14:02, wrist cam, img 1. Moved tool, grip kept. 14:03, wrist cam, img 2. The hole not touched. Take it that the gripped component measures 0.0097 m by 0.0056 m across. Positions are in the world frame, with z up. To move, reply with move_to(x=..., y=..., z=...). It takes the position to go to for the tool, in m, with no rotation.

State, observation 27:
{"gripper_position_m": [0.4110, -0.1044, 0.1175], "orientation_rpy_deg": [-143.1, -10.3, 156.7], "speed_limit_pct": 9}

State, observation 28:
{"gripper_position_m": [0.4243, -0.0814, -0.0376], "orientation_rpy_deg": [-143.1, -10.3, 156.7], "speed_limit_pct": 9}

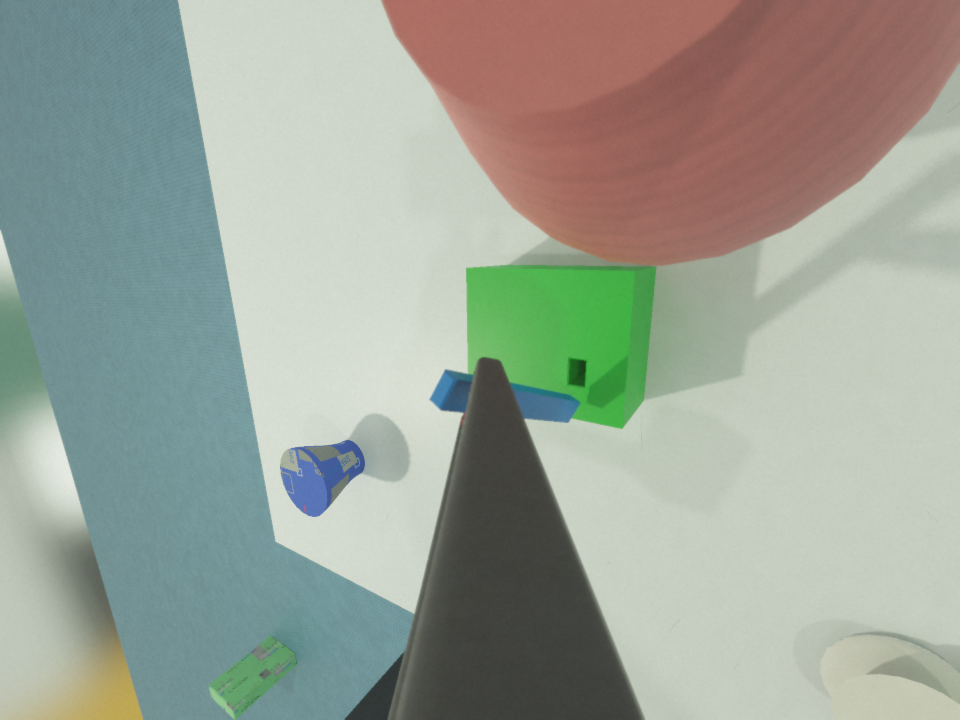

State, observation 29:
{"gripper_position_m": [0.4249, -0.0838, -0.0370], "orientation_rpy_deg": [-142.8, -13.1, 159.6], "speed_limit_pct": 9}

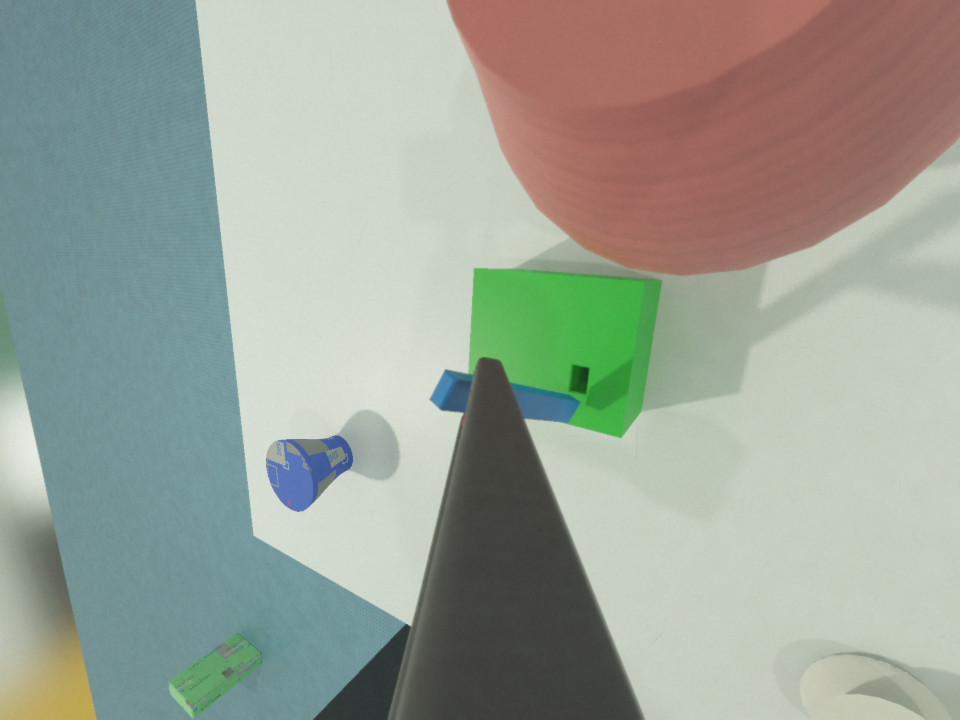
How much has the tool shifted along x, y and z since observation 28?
[0.0006, -0.0024, 0.0006]
